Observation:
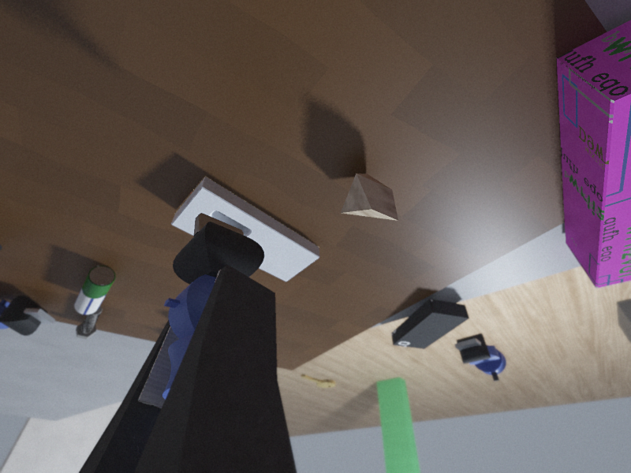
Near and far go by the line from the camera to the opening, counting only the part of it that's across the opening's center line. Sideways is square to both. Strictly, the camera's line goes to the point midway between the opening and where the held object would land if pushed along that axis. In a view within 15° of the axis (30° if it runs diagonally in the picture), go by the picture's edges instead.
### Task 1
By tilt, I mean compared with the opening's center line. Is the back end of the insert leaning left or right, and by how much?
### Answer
Right, 9°
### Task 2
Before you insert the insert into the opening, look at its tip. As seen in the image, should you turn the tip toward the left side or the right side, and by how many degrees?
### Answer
The right side, 9 degrees
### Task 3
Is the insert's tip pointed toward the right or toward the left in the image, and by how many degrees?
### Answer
Toward the left, 9°
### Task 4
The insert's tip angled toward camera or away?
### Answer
toward
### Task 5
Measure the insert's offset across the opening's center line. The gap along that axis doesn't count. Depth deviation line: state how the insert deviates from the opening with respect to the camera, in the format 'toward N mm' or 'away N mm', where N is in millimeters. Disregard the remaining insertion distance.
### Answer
toward 23.2 mm
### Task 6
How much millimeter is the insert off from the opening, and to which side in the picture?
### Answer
4.2 mm to the left
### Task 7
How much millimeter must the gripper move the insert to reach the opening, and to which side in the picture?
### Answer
4.2 mm to the right
